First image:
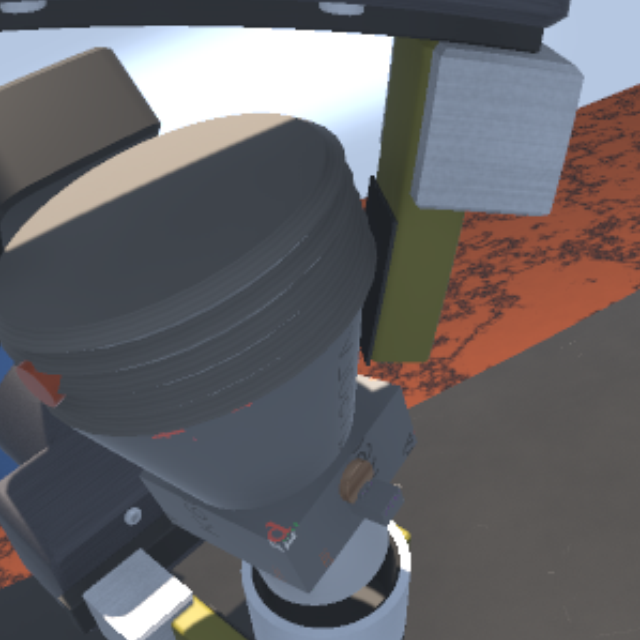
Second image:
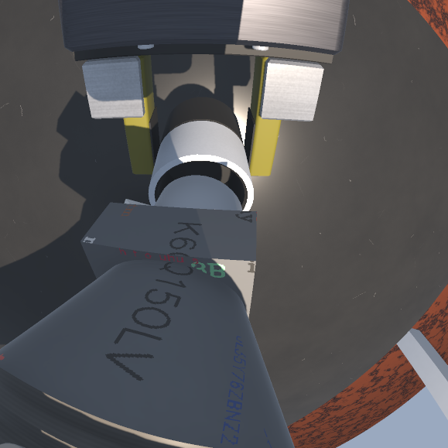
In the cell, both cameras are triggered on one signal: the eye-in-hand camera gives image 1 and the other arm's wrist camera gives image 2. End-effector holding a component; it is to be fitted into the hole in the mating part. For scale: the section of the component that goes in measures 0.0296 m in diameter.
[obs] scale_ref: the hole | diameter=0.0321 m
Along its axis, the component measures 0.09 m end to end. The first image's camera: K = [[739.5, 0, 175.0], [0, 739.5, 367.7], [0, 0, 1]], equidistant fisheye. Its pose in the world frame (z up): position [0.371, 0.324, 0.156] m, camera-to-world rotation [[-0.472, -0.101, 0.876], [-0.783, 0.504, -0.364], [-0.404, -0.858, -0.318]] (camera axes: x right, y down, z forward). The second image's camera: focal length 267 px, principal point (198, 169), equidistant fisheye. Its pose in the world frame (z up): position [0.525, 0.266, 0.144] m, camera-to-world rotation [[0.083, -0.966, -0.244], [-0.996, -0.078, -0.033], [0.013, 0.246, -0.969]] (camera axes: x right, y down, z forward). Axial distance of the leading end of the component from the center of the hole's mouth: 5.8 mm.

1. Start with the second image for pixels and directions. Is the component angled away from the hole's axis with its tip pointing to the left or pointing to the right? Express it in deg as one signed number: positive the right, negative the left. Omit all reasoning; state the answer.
+9
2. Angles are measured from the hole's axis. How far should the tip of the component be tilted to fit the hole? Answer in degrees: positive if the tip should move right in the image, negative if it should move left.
-9°
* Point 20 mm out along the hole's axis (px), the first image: (321, 508)
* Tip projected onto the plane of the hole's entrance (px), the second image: (200, 199)
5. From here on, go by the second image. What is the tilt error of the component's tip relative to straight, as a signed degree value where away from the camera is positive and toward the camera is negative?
+9°
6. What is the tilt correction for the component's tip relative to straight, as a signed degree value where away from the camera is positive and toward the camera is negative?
-9°
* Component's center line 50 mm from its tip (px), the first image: (246, 394)
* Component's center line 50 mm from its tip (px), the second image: (159, 342)
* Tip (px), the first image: (324, 549)
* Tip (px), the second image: (200, 210)
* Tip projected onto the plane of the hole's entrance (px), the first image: (325, 564)
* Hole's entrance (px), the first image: (325, 563)
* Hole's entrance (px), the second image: (201, 199)
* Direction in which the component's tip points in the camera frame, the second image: [0.18, -0.45, 0.87]
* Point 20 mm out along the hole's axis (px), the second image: (200, 242)
